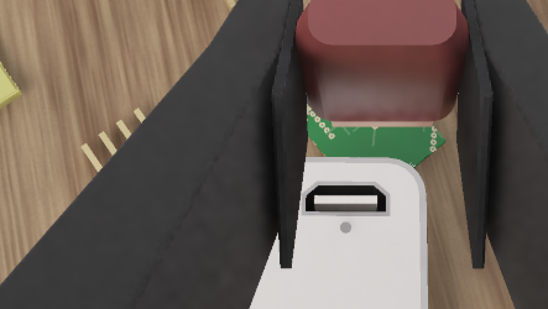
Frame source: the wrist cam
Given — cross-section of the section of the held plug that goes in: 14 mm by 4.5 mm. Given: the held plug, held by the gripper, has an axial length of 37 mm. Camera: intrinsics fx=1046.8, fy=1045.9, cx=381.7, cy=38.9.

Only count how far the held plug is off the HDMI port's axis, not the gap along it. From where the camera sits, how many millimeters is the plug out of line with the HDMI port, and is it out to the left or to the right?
5 mm, to the right

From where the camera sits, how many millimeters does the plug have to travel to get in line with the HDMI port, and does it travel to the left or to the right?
5 mm, to the left

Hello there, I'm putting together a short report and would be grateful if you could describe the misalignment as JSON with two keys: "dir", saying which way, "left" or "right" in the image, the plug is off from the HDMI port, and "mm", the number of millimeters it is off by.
{"dir": "right", "mm": 5}

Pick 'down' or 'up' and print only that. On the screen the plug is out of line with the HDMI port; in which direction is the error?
up

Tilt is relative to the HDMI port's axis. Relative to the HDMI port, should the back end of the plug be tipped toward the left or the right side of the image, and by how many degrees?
Toward the right side, 2 degrees
